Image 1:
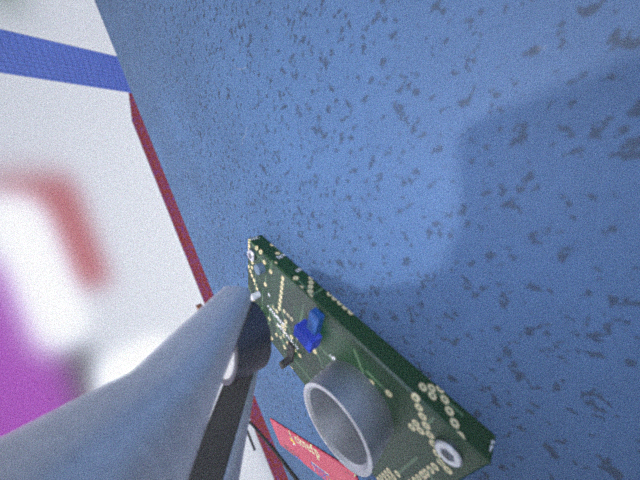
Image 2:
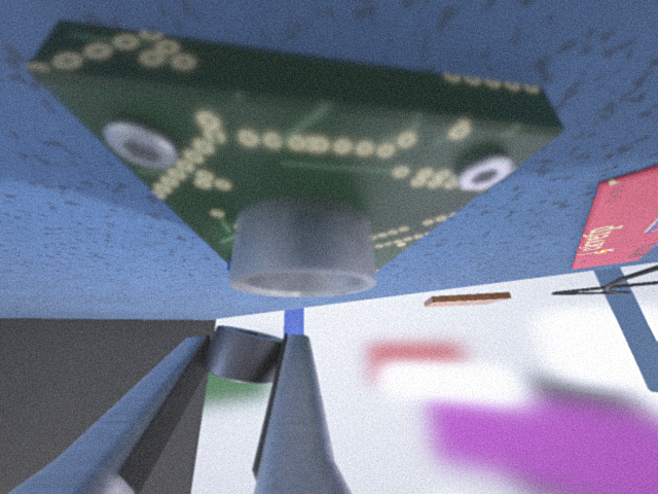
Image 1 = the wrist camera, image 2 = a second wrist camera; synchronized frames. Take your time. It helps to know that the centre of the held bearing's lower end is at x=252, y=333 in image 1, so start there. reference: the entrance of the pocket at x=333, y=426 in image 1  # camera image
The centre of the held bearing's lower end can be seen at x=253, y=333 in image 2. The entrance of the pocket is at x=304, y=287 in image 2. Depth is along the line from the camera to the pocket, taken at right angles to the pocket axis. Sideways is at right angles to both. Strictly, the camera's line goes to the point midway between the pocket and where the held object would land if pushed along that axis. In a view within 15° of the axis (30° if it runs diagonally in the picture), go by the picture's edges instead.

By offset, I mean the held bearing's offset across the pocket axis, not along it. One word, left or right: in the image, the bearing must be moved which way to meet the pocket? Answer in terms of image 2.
right

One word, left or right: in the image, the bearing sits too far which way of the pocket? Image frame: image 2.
left

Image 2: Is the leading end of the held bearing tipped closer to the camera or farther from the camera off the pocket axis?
closer

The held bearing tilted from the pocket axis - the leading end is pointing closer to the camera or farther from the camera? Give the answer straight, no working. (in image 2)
closer

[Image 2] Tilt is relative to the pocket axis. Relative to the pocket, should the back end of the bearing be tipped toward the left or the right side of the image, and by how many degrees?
Toward the right side, 14 degrees

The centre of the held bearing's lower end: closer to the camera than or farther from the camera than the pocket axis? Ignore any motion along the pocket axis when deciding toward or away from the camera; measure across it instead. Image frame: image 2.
farther

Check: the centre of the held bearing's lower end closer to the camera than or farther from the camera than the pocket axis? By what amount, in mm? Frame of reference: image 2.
farther, 33.3 mm
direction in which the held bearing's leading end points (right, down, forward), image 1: [0.67, -0.02, 0.74]
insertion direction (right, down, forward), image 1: [0.71, -0.25, 0.66]
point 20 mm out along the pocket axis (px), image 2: x=303, y=416
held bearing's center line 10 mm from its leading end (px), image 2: x=241, y=370
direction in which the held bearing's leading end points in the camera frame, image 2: [0.23, -0.91, 0.33]
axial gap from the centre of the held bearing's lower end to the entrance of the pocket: 8.1 mm
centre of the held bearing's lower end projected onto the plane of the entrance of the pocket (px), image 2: x=256, y=305
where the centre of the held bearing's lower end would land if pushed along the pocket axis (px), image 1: x=273, y=320

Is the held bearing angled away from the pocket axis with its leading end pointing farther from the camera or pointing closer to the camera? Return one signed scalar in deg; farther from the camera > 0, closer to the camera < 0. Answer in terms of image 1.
13

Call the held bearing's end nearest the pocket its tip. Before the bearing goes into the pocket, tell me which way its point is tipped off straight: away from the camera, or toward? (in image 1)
Away
